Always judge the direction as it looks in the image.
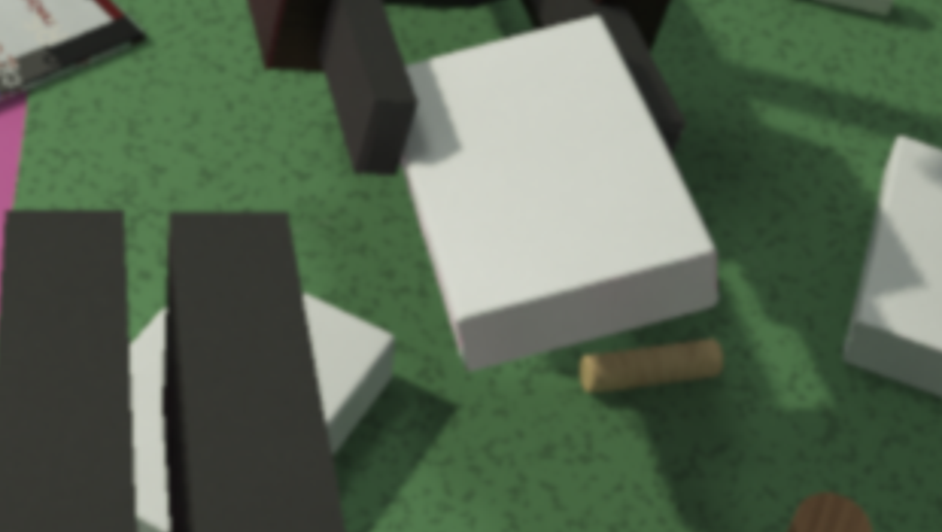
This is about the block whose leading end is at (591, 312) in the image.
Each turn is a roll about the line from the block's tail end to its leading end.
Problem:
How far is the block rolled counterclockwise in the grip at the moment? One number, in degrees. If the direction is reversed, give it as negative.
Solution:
+23
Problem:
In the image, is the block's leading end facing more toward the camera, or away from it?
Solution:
toward
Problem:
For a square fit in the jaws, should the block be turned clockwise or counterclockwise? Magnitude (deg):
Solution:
clockwise, 23°
